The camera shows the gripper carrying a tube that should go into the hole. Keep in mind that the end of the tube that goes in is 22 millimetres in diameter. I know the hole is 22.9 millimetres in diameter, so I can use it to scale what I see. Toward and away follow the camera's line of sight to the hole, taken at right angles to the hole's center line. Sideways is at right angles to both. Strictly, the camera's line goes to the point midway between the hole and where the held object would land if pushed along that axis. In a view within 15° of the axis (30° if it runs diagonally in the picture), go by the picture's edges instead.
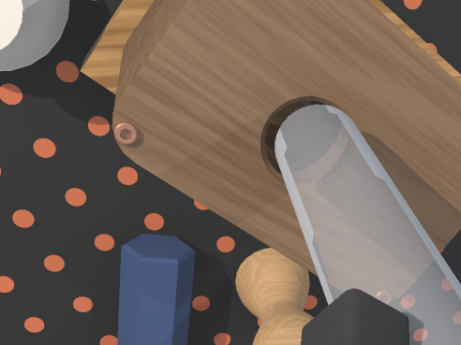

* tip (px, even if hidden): [317, 145]
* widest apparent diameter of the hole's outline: 85 px
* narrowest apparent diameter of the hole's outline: 82 px
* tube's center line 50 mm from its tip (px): [360, 231]
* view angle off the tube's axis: 22.2°
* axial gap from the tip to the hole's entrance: 8.8 mm
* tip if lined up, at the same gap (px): [314, 155]
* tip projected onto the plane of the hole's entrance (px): [311, 135]
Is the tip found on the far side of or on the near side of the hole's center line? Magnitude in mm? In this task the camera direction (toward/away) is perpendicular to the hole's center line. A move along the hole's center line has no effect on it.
near side, 1.8 mm
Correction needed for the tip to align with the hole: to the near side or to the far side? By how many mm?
far side, 1.8 mm
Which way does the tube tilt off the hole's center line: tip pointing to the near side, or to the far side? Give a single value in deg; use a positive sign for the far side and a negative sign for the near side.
-1.5
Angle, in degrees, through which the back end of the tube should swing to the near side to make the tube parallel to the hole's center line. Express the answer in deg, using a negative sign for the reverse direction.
+1.5
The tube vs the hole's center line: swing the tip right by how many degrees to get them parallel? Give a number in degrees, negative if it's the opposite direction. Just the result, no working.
-1.5
